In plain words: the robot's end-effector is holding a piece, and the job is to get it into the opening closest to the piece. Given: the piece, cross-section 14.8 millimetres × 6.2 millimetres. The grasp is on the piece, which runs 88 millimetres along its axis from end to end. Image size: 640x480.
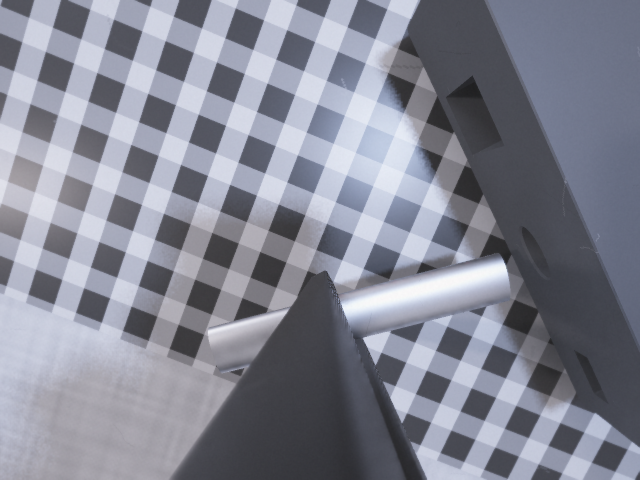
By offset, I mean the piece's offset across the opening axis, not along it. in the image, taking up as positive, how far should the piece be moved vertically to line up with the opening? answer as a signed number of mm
+2.1 mm
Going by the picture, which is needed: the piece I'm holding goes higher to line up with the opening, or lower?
higher
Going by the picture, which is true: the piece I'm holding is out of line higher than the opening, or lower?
lower
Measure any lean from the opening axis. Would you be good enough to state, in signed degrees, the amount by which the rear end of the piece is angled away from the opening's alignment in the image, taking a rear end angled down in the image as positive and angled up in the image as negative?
-12°
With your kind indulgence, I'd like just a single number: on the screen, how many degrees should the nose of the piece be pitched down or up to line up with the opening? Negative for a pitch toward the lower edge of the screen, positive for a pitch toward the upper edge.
+12°
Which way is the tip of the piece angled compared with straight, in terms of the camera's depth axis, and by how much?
Away from the camera, 6°
